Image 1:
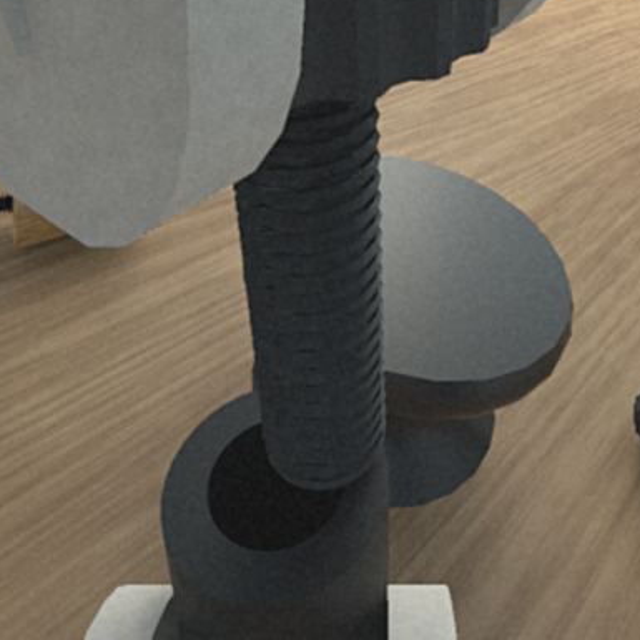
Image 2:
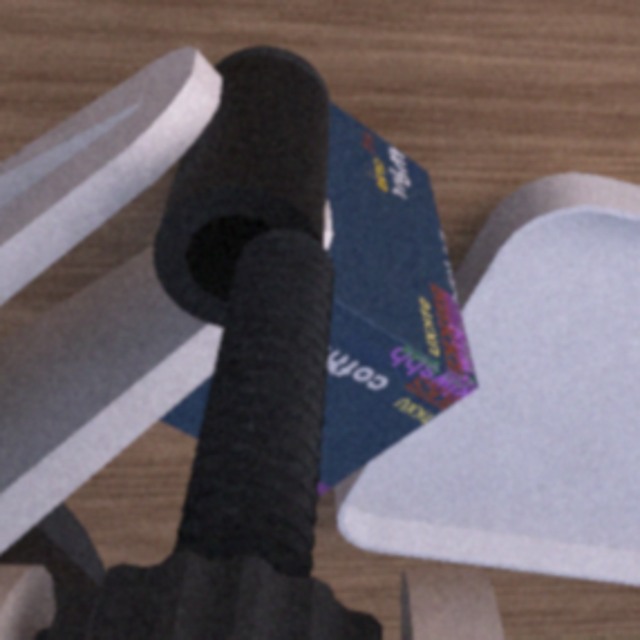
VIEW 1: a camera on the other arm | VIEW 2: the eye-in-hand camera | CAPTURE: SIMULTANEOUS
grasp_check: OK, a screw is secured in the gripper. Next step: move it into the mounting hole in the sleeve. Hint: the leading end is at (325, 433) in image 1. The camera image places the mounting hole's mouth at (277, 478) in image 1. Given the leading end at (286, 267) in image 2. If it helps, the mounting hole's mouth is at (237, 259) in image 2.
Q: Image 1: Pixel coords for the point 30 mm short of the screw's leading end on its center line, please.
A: (302, 108)

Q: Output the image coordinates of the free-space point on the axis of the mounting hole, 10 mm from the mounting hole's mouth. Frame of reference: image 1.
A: (269, 380)

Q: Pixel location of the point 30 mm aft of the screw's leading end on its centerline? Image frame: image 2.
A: (238, 589)

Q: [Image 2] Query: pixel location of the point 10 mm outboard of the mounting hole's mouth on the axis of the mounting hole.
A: (224, 338)

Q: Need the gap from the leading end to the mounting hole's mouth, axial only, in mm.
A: 0.3 mm

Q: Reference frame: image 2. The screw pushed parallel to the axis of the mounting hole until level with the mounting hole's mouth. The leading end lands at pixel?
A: (286, 265)

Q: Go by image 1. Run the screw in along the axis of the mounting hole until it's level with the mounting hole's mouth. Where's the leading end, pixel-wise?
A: (325, 436)

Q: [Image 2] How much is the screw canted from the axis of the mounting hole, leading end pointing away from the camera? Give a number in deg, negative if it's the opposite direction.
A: -1

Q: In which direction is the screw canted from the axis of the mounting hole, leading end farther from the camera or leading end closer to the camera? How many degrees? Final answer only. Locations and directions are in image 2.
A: Closer, 1 degree

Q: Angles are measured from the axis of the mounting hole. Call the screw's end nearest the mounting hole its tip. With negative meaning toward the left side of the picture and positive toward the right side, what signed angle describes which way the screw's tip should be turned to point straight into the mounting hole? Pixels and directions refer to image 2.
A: -2°

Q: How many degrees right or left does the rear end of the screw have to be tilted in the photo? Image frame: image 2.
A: 2° right.

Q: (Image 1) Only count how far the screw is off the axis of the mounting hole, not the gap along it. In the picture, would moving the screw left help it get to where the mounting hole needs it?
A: Yes

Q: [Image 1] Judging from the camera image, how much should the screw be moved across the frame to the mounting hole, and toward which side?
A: 4.0 mm toward the left
